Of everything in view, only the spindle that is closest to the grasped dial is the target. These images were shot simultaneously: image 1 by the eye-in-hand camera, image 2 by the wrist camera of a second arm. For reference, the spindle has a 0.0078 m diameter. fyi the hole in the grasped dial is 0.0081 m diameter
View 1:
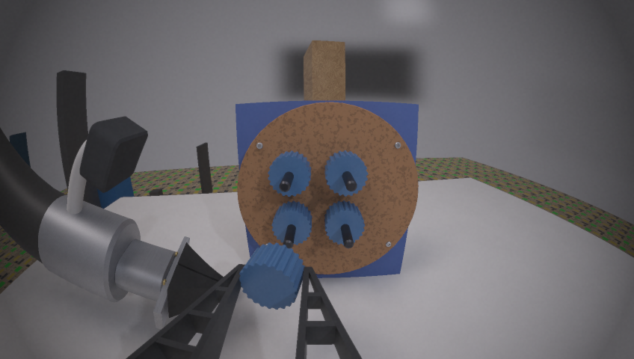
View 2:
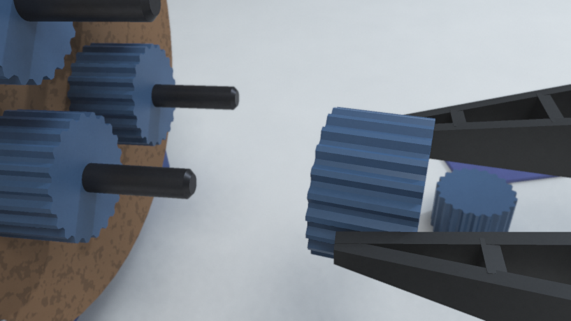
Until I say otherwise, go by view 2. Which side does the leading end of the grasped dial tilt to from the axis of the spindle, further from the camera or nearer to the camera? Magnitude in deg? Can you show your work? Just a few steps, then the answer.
Leading end at (326, 180)
20 mm back along its center line: (414, 195)
If it were straight, that would be at (414, 185)
The difference has a component of 1.1 px nearer to the camera
At about 0.47 px/mm, that's 1.1 / 0.47 = 2.3 mm
Its rear end leans asin(2.3 / 20) = 7° that way, so its leading end points further from the camera
Answer: 7 degrees further
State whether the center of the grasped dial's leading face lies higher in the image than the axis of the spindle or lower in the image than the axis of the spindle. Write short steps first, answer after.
Leading end at (326, 180), spindle at (193, 184)
Gap along the axis ≈ 34.3 mm
Pushed straight on, it lands at (186, 172)
Its miss has a component of 11.6 px toward the top of the picture
Scale that way ≈ 4.01 px/mm
Offset = 11.6 / 4.01 = 2.9 mm
Answer: higher
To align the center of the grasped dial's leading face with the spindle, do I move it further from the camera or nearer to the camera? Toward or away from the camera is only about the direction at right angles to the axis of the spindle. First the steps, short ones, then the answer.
View 2: leading end at (326, 180), spindle at (193, 184)
View 1: leading end at (278, 266), spindle at (287, 245)
Let g be the gap along the axis, d the offset away from view 2's camera, and s the offset downward in view 2
s ≈ -2.9 mm
In view 2 it looks 30.4 mm out along the axis: 0.94 g + 0.34 d = 30.4
In view 1 it looks -3.3 mm across the axis (right is positive): 0.9 d - 0.43 s = -3.3
Solving: g = 34.2 mm, d = -5.1 mm
Answer: further
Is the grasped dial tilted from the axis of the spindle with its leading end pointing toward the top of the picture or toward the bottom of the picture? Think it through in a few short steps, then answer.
Leading end at (326, 180)
20 mm back along its center line: (414, 195)
If it were straight, that would be at (414, 185)
The difference has a component of 9.5 px toward the bottom of the picture
At about 4.48 px/mm, that's 9.5 / 4.48 = 2.1 mm
Its rear end leans asin(2.1 / 20) = 6° that way, so its leading end points toward the top of the picture
Answer: up
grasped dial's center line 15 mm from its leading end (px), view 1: (270, 280)
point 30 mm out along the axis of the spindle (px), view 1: (283, 269)
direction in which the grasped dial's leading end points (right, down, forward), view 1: [0.16, -0.28, 0.95]
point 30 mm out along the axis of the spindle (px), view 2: (310, 191)
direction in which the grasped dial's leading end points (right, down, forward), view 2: [-0.95, -0.15, 0.29]
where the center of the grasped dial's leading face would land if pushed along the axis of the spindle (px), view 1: (284, 239)
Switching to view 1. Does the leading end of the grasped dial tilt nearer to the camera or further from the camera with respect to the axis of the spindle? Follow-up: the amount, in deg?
3 degrees nearer
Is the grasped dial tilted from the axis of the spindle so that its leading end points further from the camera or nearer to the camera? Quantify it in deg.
3 degrees nearer
